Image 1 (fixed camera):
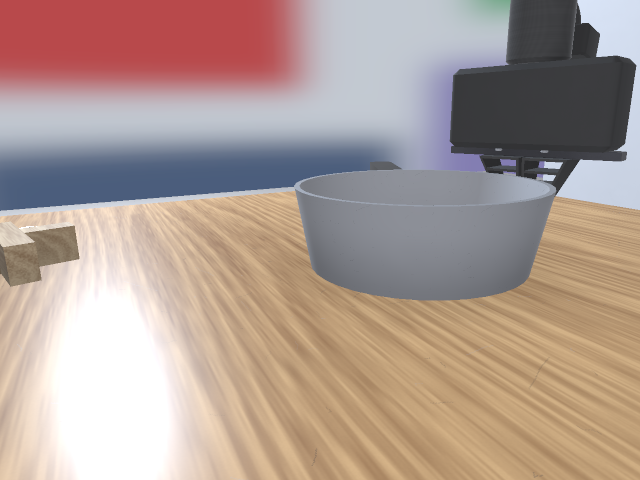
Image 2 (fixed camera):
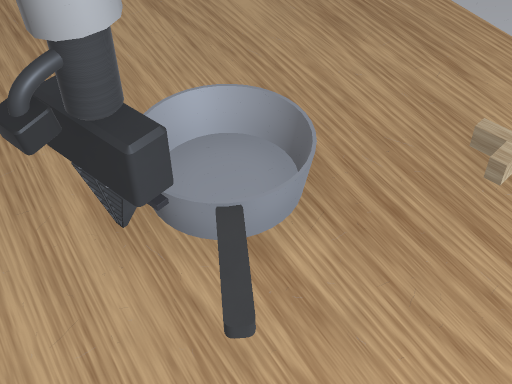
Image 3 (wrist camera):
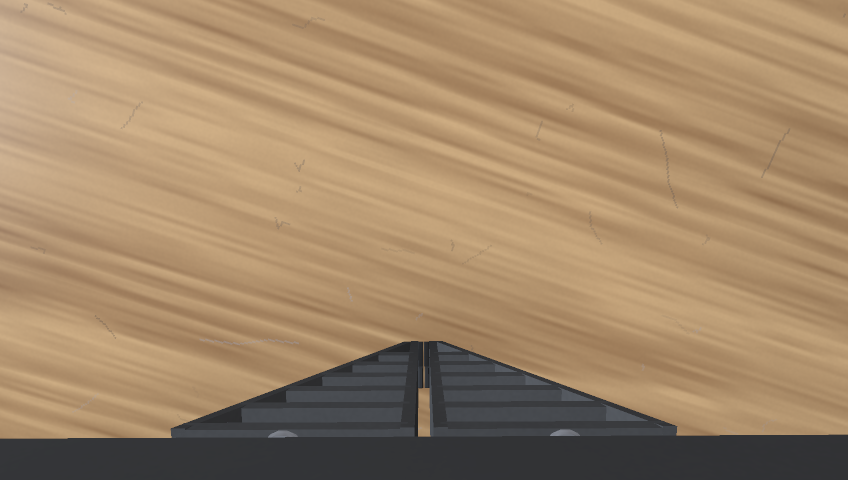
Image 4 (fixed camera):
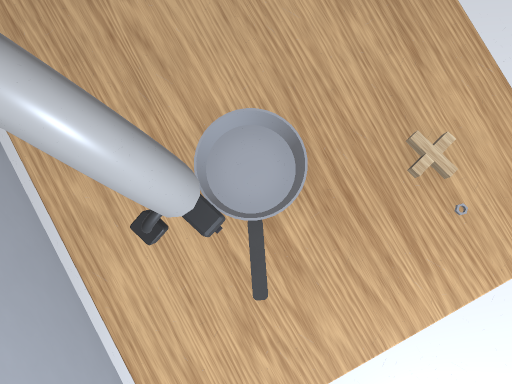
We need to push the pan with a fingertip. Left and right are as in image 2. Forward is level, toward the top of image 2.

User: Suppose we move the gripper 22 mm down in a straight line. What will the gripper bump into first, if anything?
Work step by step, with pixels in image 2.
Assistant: Path of the gripper's tip: (122, 224) to (125, 240)
Height above the table: 4 mm to -17 mm
After 4 mm, a finger hits the table at (120, 228).
Answer: The table
